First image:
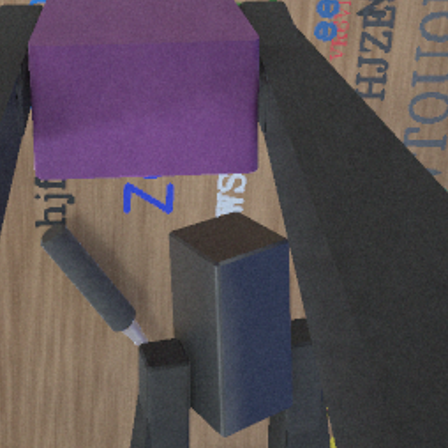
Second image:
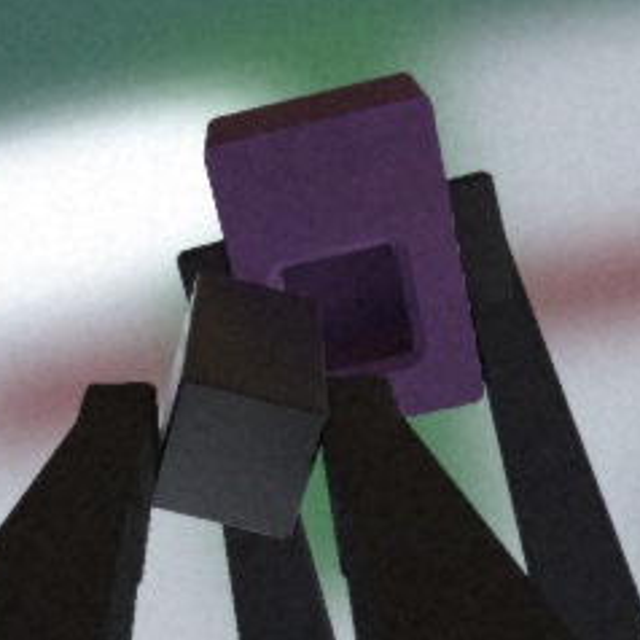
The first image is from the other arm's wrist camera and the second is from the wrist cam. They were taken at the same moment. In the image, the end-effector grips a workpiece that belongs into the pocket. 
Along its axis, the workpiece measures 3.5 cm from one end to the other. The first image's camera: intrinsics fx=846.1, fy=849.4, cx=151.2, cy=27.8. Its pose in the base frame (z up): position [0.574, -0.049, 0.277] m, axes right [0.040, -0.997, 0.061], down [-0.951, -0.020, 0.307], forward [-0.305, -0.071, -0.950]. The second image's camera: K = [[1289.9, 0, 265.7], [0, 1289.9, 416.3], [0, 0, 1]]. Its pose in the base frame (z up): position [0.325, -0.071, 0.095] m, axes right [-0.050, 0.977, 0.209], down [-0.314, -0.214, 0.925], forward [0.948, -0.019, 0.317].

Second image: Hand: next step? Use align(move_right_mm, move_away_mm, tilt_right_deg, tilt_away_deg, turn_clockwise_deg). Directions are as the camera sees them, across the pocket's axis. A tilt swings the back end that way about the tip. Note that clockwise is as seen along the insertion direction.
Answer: align(15.0, 6.5, 2, -2, -29)

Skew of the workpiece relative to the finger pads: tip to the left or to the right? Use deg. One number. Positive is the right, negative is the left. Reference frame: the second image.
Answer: 2

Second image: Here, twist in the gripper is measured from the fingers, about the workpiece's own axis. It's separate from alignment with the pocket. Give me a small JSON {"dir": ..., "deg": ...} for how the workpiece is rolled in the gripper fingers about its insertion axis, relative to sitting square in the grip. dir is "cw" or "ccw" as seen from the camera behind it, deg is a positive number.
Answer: {"dir": "cw", "deg": 16}

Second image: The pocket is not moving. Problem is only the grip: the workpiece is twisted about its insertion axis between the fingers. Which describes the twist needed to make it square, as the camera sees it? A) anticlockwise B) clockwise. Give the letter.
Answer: A

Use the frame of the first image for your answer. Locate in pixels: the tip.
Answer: (227, 235)

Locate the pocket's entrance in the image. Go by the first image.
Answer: (151, 132)

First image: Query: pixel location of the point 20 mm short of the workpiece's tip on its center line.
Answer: (231, 332)

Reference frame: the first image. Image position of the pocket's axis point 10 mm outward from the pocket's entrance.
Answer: (152, 187)

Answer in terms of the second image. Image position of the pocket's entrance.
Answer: (348, 314)

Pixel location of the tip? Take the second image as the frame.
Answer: (244, 340)

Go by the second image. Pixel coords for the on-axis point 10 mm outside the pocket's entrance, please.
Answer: (353, 337)

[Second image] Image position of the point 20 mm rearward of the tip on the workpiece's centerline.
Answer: (240, 404)

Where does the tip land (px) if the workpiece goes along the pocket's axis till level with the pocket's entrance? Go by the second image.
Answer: (244, 285)

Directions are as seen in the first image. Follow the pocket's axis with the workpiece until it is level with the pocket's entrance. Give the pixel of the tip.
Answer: (227, 114)
